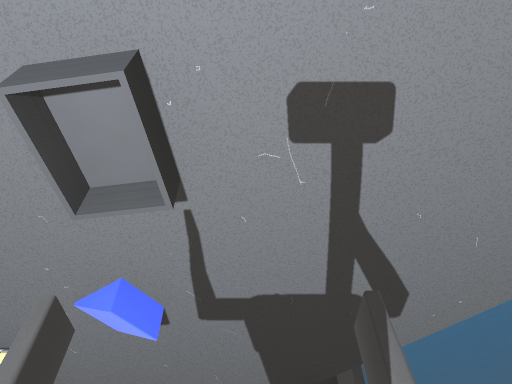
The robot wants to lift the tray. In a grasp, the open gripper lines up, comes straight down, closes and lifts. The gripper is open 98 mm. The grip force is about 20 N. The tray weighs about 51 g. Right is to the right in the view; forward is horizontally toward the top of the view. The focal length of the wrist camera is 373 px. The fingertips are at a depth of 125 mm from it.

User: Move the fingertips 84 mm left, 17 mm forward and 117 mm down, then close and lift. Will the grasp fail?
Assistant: No.

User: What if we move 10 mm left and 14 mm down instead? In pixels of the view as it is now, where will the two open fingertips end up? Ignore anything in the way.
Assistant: [54, 280] and [323, 276]

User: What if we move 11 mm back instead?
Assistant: [76, 332] and [353, 328]

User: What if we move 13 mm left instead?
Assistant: [27, 314] and [320, 310]
